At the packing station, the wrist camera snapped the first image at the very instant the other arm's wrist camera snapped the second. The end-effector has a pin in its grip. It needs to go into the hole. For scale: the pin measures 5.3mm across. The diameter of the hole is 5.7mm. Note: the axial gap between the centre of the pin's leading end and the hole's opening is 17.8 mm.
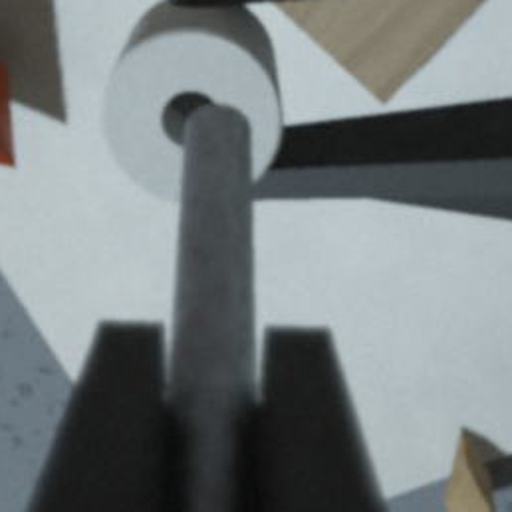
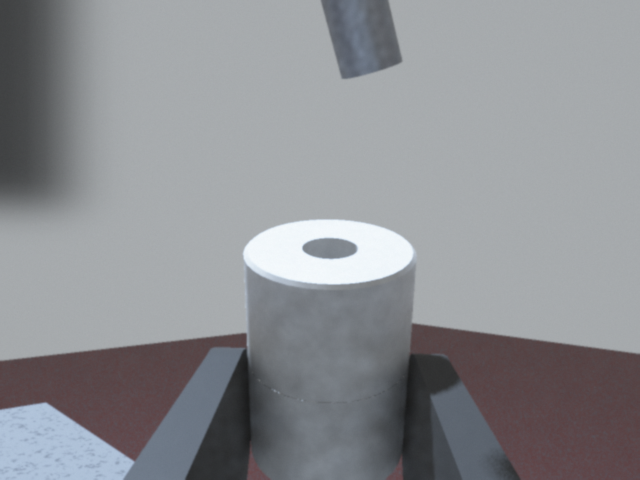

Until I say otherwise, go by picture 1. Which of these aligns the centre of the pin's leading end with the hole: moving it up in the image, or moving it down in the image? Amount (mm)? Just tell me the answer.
Down, 4 mm

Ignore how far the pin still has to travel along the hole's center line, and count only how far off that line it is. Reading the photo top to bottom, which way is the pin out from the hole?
Toward the top

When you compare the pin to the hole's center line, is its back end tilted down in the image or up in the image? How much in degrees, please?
Down, 17 degrees

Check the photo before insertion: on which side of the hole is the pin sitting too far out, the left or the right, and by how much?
The right, 3 mm

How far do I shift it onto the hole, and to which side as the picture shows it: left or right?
3 mm to the left

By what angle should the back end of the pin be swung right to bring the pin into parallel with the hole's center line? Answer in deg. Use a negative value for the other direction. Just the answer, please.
0
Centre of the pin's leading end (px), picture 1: (218, 132)
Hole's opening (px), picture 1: (191, 119)
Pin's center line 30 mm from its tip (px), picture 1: (211, 407)
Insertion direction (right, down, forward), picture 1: [0.03, -0.23, 0.97]
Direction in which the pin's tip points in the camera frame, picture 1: [0.03, -0.50, 0.86]
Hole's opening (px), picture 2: (330, 247)
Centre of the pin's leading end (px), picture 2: (371, 69)
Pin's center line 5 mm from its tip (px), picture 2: (356, 9)
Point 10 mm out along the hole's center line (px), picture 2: (331, 150)
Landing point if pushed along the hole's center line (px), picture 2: (364, 261)
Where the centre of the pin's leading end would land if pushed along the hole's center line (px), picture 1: (221, 81)
